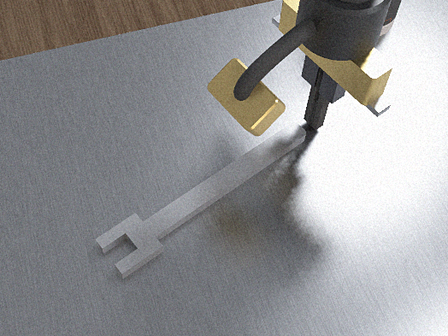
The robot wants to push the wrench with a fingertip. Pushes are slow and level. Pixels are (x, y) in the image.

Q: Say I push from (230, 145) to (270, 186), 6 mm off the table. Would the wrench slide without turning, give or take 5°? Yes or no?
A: No
